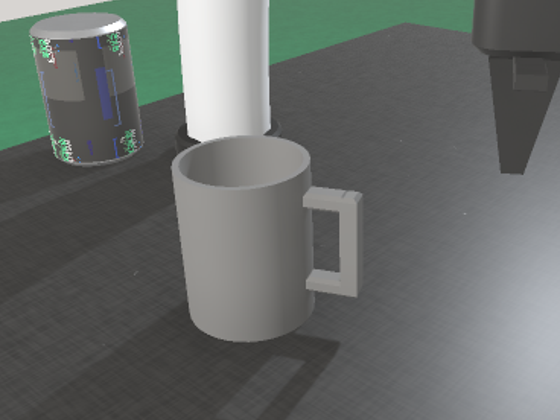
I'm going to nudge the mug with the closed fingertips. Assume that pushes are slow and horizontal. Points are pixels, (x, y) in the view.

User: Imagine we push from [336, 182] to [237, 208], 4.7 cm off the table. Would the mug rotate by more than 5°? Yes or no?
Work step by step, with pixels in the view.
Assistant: In the view, it goes mostly left.
The center of mass is at [258, 246]. Projected to the push's height, it's at [257, 232].
The push's line passes above the center of mass.
Pushing left, above the center of mass, turns it counterclockwise.
Answer: Yes
